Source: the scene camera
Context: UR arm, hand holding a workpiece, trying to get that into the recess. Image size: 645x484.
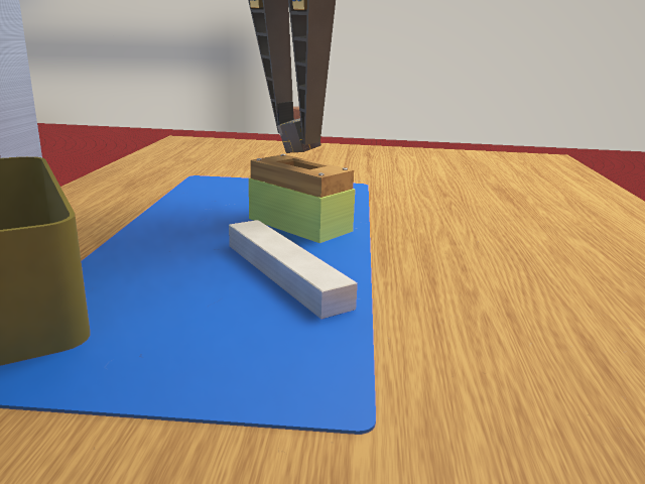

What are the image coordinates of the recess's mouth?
(301, 163)
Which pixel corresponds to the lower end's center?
(303, 149)
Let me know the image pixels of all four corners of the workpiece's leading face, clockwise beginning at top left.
(286, 153), (302, 147), (320, 145), (303, 152)
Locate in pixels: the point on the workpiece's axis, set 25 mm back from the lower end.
(294, 122)
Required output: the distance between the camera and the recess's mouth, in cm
49.0 cm
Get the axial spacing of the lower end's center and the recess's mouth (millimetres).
10.9 mm
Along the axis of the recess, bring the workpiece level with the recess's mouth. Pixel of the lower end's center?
(303, 161)
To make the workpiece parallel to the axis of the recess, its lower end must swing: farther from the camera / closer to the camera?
farther
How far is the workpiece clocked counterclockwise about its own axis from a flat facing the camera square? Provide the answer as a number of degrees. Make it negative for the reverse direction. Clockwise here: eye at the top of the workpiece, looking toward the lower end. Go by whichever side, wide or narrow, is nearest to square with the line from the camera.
+25
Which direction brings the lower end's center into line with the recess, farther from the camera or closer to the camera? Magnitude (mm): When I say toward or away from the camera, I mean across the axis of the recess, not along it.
Hard to tell from this view: somewhere between 12.0 mm closer and 6.0 mm farther. A closer look or another angle would help.
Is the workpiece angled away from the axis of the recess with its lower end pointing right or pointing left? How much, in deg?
right, 18°
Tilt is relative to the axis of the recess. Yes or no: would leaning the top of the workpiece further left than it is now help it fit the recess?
no
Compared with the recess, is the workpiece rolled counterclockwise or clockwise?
clockwise
